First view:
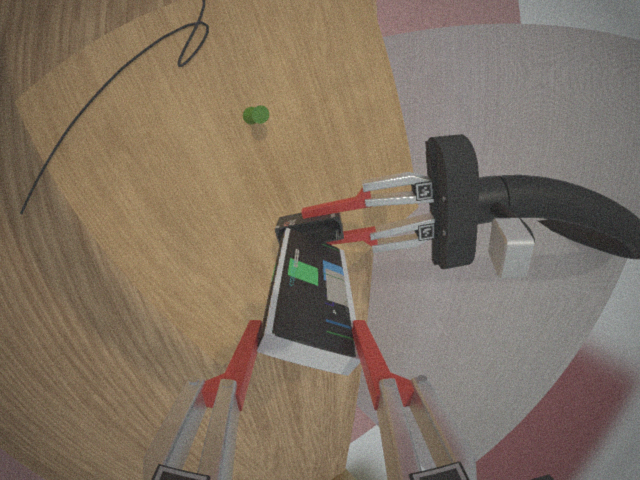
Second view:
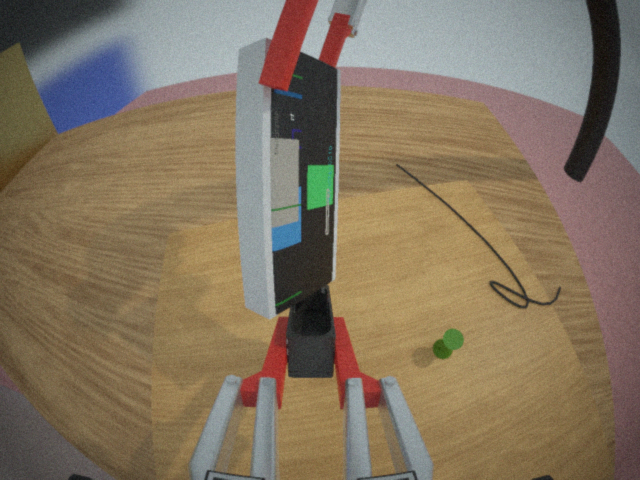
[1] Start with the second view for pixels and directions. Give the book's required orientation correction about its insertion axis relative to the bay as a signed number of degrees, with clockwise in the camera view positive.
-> -37°
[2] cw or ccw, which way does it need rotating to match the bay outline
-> ccw
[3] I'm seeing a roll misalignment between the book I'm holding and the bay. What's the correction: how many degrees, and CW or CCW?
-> 37° CCW
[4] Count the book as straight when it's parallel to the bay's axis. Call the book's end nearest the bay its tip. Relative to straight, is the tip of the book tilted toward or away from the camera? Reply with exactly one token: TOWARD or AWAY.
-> AWAY
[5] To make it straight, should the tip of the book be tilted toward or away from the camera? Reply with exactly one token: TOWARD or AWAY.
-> TOWARD
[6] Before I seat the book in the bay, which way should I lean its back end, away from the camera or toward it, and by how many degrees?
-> Away from the camera, by 2 degrees.
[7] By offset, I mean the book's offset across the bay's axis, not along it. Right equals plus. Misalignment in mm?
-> -9.0 mm
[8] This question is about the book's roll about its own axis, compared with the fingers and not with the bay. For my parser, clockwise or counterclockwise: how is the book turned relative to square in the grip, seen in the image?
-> clockwise
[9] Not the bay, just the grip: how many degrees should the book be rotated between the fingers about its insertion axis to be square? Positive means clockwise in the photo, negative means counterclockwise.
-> -23°
